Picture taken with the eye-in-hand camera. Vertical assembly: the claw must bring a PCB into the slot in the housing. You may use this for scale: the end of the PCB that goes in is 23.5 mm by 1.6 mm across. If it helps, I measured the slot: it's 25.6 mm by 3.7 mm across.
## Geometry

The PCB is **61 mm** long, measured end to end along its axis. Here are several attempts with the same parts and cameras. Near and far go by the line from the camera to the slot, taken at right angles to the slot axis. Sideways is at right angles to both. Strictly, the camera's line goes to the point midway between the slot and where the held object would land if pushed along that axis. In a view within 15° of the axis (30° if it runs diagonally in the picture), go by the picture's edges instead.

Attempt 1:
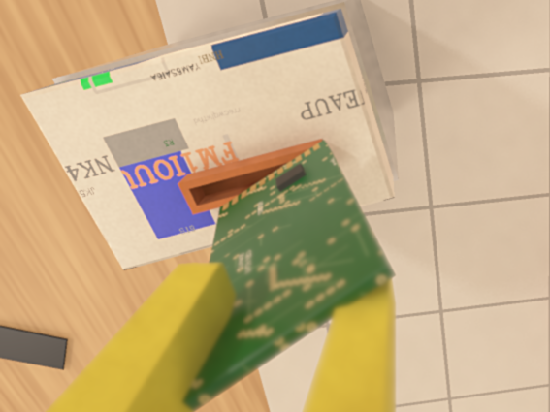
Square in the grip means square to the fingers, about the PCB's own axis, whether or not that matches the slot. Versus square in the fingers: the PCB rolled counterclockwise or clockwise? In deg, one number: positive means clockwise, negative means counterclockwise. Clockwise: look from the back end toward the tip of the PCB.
-29
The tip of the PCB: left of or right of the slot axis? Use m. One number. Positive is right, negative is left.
0.0026
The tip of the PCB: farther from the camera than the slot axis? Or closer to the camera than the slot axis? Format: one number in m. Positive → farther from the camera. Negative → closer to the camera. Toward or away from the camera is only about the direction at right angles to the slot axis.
-0.0045
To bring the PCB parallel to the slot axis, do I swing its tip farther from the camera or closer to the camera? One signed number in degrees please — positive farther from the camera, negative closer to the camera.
-8
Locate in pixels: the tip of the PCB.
(274, 176)

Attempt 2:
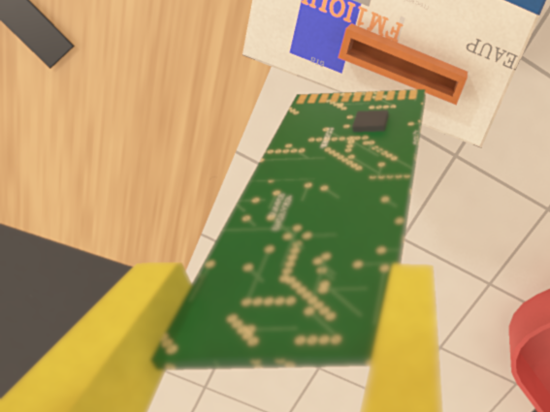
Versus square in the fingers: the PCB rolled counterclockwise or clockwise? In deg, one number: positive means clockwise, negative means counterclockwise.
-2
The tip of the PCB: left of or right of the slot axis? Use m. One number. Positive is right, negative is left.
-0.0045
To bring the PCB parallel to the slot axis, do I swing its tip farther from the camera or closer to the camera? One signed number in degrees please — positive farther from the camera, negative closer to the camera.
7
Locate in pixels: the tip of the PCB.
(361, 95)

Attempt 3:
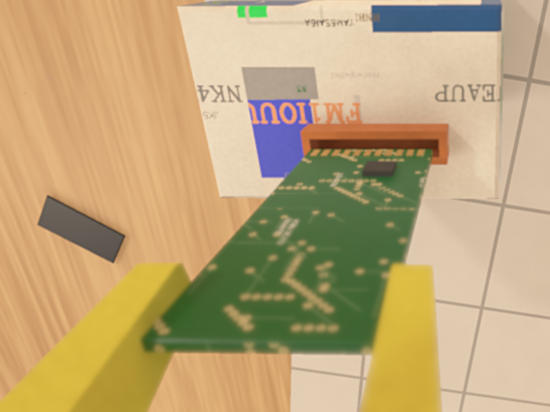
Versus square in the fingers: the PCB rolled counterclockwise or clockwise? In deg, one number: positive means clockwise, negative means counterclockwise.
0
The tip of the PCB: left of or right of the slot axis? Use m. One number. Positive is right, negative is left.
0.0000
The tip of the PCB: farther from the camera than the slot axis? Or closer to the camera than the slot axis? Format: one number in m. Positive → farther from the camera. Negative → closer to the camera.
0.0000
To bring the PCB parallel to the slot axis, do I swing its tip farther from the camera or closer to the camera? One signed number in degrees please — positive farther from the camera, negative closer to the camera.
0
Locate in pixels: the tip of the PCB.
(371, 153)

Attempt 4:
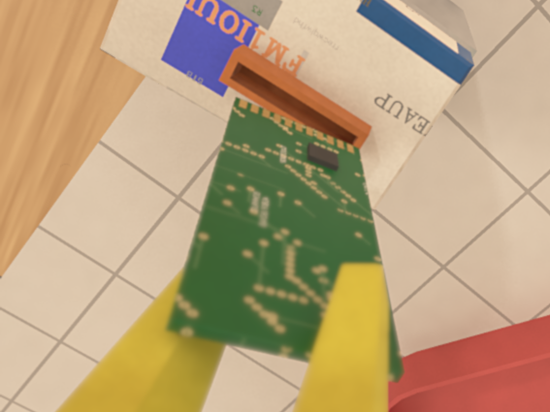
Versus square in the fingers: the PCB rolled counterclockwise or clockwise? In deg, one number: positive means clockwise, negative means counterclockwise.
31
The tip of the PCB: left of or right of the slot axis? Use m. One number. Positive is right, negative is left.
0.0017
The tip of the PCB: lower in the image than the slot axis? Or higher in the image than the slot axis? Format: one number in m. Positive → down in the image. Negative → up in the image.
0.0018
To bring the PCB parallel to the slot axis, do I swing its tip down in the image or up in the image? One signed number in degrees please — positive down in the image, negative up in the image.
5
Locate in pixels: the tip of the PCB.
(298, 127)

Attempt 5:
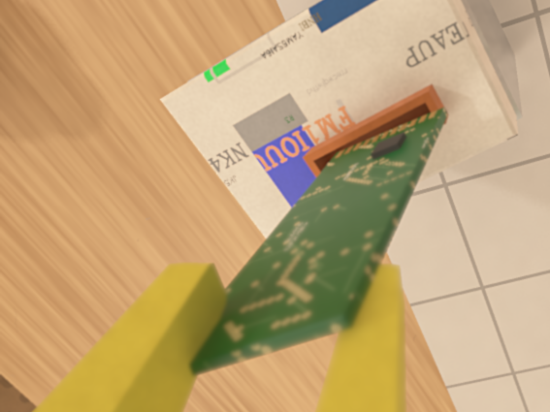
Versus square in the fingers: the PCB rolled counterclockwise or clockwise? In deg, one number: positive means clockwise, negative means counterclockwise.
-24
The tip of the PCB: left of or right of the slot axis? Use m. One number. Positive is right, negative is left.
0.0022
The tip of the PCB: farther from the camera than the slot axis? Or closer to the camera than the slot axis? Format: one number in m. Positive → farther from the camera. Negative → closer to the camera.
-0.0036
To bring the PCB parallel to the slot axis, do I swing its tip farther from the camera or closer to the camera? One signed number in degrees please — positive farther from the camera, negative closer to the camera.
5
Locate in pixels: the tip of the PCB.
(390, 133)

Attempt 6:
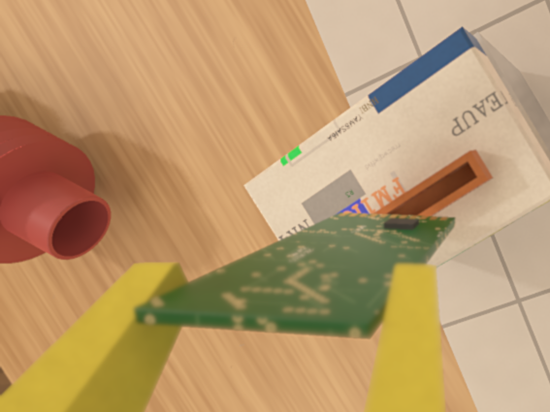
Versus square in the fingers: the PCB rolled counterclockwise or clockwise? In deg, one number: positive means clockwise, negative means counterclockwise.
1
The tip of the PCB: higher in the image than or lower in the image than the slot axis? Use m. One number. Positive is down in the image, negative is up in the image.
0.0013
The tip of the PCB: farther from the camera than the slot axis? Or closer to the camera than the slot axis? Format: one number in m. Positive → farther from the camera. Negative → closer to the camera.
0.0045
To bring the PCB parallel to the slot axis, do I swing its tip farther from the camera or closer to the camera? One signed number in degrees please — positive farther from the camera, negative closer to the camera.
-5
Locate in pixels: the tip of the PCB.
(397, 218)

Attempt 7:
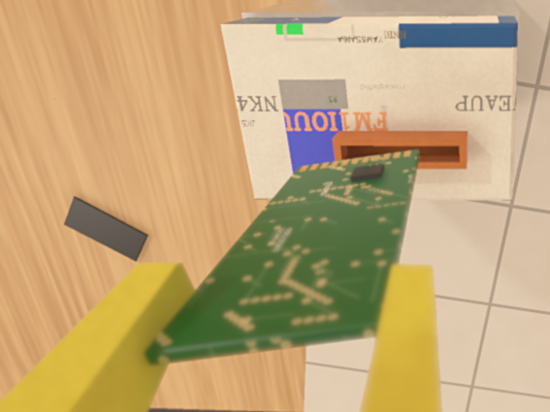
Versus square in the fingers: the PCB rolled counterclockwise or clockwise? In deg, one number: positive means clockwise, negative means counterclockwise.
-8
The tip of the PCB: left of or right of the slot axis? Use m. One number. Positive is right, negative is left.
-0.0065
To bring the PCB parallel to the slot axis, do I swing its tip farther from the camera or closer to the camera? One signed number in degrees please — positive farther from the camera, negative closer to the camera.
-3
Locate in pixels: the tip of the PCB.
(359, 161)

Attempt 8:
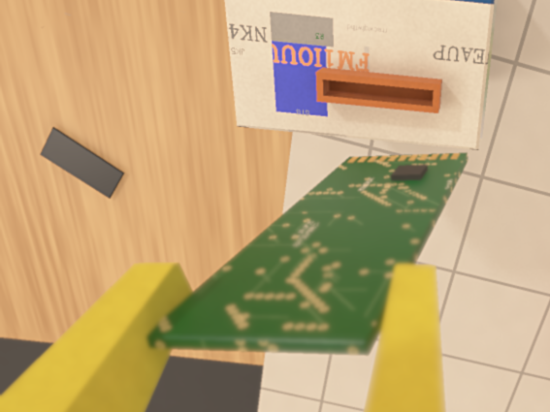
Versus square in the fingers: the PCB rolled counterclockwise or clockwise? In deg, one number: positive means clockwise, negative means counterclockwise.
-4
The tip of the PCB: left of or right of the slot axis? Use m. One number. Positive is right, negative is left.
0.0119
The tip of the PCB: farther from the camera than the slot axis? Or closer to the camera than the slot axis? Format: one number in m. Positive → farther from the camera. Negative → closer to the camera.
0.0002
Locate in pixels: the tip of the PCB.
(408, 158)
